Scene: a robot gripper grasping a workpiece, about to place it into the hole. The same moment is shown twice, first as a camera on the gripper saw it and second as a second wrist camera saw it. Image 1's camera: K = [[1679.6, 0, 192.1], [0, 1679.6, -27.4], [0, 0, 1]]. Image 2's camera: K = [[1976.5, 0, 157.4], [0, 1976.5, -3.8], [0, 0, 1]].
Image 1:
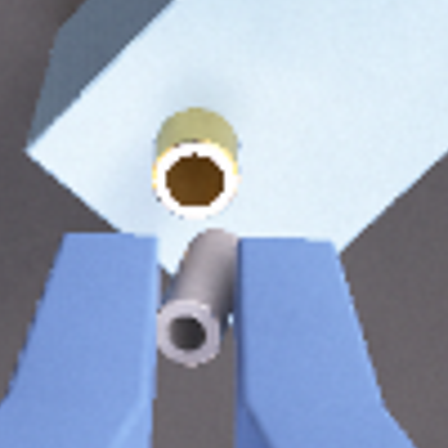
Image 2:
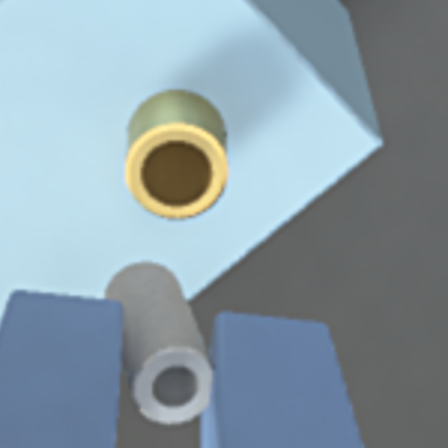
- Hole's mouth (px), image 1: (195, 181)
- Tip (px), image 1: (218, 258)
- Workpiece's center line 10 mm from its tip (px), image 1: (196, 309)
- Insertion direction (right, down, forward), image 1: [0.02, -0.31, 0.95]
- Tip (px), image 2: (142, 297)
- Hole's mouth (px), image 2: (176, 173)
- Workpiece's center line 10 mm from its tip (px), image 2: (164, 358)
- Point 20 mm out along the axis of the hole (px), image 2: (176, 269)
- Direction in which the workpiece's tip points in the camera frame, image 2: [-0.18, -0.32, 0.93]
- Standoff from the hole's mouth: 21.4 mm
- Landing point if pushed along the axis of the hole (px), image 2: (146, 191)
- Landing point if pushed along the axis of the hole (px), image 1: (219, 164)
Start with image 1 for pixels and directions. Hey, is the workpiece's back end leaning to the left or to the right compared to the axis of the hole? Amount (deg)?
10.8 degrees left
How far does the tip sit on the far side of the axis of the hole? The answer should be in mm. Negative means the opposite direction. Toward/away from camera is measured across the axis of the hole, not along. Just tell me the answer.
-2.1
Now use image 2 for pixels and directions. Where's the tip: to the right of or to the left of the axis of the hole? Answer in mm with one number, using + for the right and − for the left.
-2.7
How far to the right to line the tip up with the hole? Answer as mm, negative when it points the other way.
+2.7
